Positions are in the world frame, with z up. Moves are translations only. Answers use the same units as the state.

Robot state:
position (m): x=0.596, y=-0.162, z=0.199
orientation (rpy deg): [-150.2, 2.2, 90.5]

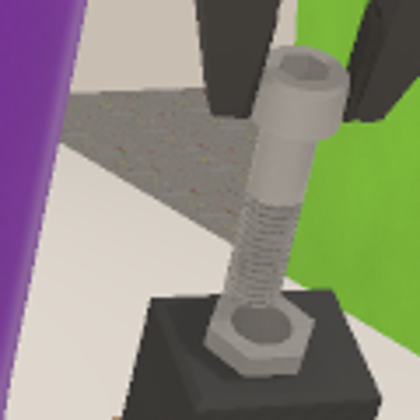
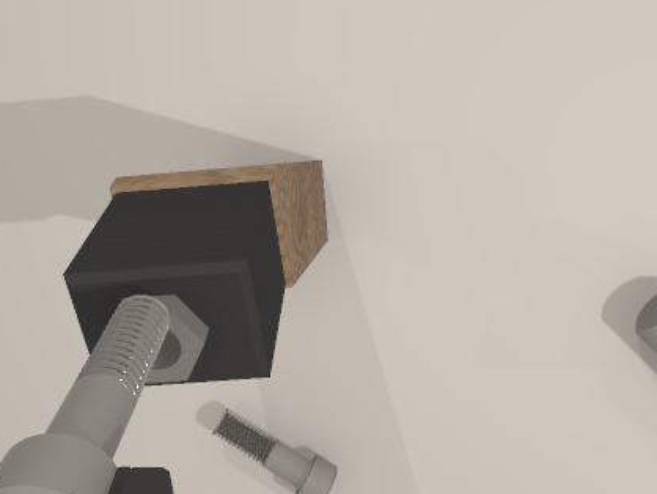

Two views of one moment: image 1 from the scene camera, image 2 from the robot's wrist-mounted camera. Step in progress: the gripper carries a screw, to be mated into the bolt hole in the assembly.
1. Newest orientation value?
[-150.2, 2.2, 90.5]
